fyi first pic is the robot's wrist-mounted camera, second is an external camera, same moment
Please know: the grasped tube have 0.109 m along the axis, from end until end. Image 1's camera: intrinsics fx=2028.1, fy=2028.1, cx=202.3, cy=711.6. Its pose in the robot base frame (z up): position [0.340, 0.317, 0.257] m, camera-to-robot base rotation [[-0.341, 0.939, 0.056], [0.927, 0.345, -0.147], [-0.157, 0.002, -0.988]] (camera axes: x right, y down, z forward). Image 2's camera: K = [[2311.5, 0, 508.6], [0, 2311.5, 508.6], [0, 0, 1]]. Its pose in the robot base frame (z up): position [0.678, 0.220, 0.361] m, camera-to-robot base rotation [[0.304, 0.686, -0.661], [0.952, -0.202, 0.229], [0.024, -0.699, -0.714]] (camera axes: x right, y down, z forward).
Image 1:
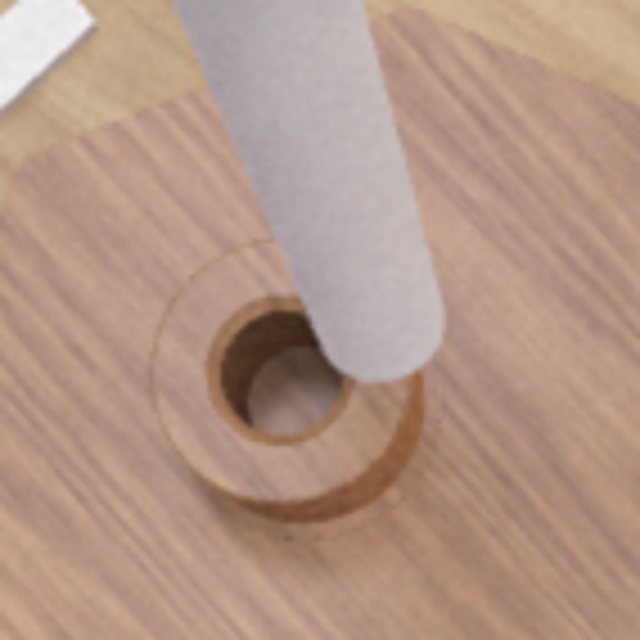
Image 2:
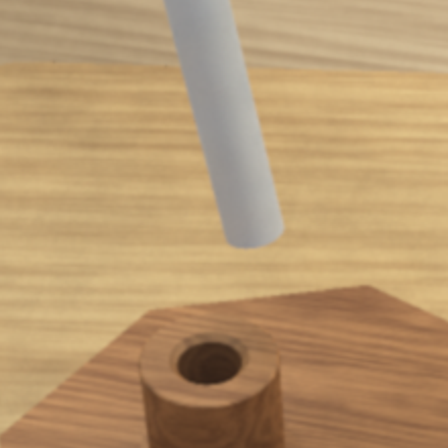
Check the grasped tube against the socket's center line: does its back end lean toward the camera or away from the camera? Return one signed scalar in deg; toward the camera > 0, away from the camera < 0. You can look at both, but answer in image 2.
-7.9
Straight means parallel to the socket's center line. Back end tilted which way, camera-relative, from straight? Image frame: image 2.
Away from the camera.
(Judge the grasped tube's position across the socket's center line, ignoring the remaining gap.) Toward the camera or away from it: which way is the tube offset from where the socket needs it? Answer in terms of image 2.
Away
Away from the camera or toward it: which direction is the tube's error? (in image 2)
Away from the camera.
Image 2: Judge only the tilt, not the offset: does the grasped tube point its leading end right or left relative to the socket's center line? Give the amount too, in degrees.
Right, 8.6°
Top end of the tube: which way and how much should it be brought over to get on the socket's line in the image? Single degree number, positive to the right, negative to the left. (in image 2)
8.6°
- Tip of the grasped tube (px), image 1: [381, 321]
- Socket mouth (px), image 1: [280, 370]
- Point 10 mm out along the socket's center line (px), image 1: [269, 354]
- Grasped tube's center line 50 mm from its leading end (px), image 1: [291, 65]
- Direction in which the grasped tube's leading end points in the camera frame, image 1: [0.22, 0.19, 0.96]
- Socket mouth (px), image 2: [209, 358]
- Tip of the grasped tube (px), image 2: [254, 232]
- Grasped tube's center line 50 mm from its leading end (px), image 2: [199, 12]
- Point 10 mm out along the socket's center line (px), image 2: [205, 322]
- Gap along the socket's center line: 27.8 mm
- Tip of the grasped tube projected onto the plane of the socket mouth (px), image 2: [261, 334]
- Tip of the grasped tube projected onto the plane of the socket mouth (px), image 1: [399, 369]
